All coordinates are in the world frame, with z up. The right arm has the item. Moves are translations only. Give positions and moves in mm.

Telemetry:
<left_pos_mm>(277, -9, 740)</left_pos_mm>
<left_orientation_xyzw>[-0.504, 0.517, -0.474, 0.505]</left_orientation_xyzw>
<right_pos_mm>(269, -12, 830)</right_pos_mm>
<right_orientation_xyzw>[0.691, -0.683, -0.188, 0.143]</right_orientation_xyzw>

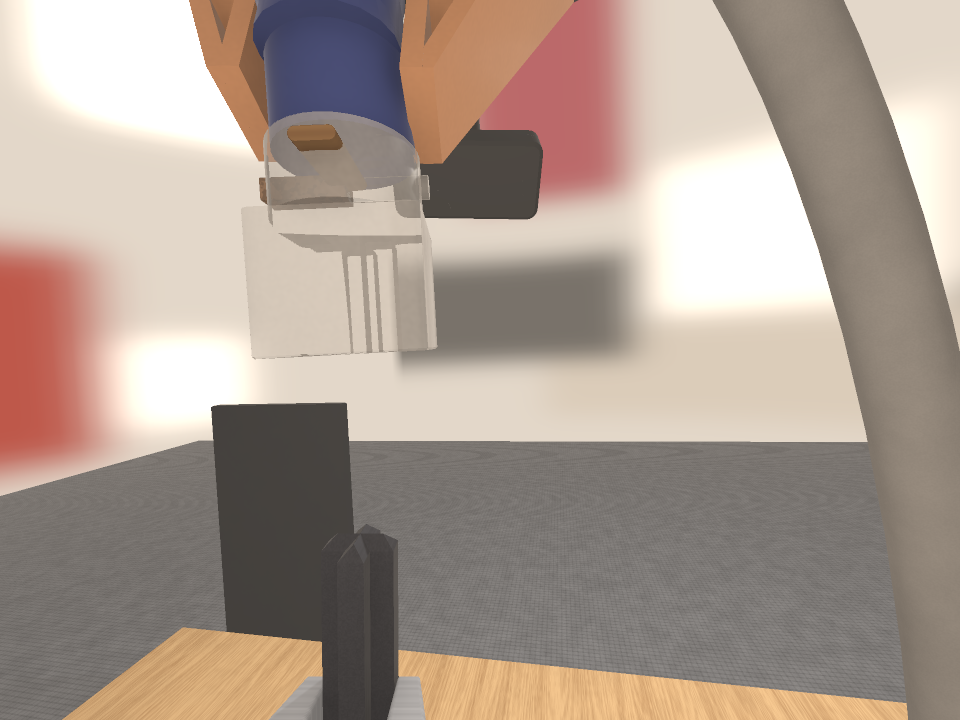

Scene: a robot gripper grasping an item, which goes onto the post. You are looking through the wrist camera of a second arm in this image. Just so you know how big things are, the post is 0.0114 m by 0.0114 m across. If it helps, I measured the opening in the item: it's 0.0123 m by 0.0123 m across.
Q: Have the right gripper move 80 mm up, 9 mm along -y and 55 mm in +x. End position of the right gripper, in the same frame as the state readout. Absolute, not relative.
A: (324, -21, 910)
